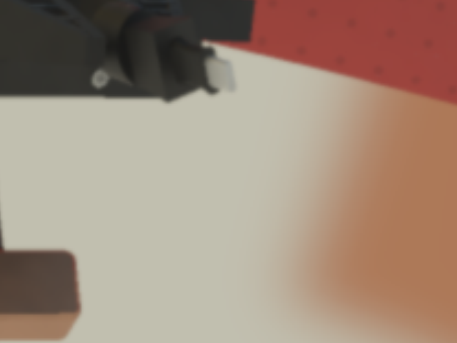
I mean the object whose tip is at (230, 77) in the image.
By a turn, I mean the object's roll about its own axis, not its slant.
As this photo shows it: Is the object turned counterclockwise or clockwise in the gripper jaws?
counterclockwise

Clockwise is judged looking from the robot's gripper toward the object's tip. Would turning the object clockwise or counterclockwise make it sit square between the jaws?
counterclockwise

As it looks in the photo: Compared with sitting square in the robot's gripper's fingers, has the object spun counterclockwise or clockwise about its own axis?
counterclockwise

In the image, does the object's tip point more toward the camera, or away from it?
toward
